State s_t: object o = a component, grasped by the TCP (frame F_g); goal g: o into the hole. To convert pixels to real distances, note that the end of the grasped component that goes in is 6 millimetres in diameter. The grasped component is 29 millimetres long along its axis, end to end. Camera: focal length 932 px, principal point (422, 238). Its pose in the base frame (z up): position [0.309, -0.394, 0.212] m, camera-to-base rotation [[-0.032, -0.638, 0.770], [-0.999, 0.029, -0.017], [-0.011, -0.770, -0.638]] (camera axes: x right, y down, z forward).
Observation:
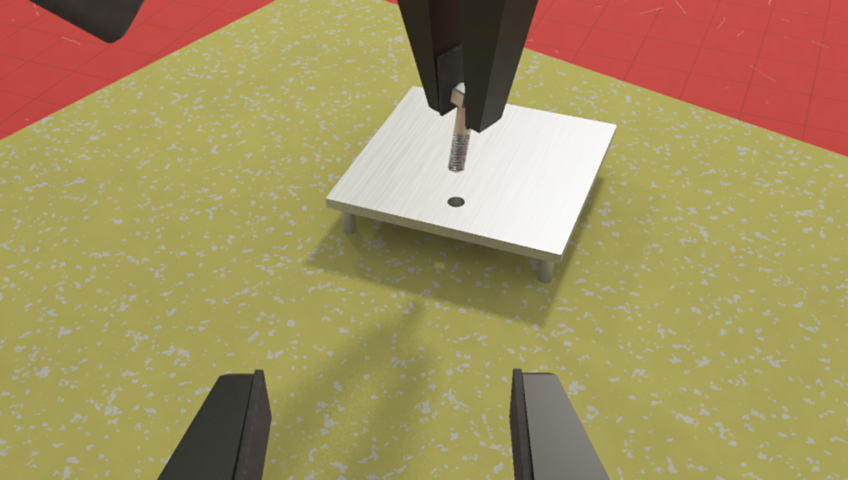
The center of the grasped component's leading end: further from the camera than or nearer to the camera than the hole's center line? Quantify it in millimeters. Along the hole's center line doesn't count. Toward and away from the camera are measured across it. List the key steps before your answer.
Leading end at (455, 169), hole at (456, 201)
Gap along the axis ≈ 15.5 mm
Pushed straight in, it lands at (455, 206)
Its miss has a component of 4.3 px nearer to the camera
Scale that way ≈ 1.78 px/mm
Offset = 4.3 / 1.78 = 2.4 mm
So: nearer, 2.4 mm
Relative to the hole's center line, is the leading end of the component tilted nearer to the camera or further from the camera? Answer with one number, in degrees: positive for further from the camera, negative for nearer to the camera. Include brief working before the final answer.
Leading end at (455, 169)
10 mm back along its center line: (460, 142)
If it were straight, that would be at (456, 143)
The difference has a component of 2.4 px further from the camera
At about 1.72 px/mm, that's 2.4 / 1.72 = 1.4 mm
Its tail end leans asin(1.4 / 10) = 8° that way, so its leading end points nearer to the camera
So: -8
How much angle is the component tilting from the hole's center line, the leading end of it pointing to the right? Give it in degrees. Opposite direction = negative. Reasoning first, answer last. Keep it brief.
Leading end at (455, 169)
10 mm back along its center line: (460, 142)
If it were straight, that would be at (456, 143)
The difference has a component of 4.2 px to the right
At about 3.08 px/mm, that's 4.2 / 3.08 = 1.4 mm
Its tail end leans asin(1.4 / 10) = 8° that way, so its leading end points to the left
So: -8
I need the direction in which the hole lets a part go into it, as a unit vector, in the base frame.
[0.00, 0.00, -1.00]
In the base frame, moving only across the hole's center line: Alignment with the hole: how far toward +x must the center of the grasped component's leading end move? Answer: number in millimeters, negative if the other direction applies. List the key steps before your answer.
Move to the right ≈ 0.2 mm, along [-0.07, -1.00, 0.00]
Move further from the camera ≈ 2.4 mm, along [1.00, -0.07, 0.00]
x: 0.2 × -0.07 + 2.4 × 1.0 = 2.4 mm
So: 2.4
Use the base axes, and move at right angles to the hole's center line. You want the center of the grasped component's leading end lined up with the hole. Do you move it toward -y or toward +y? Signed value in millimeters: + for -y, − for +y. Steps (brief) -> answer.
Move to the right ≈ 0.2 mm, along [-0.07, -1.00, 0.00]
Move further from the camera ≈ 2.4 mm, along [1.00, -0.07, 0.00]
y: 0.2 × -1.0 + 2.4 × -0.07 = -0.4 mm
So: 0.4
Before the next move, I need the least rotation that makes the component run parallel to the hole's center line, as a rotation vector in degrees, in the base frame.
[-8, -8, 0]
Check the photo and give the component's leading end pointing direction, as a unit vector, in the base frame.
[-0.13, 0.14, -0.98]
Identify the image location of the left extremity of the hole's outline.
(447, 201)
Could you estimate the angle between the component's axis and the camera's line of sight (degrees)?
63°
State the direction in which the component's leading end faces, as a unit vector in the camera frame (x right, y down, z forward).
[-0.13, 0.84, 0.52]
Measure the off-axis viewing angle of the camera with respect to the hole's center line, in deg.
53°
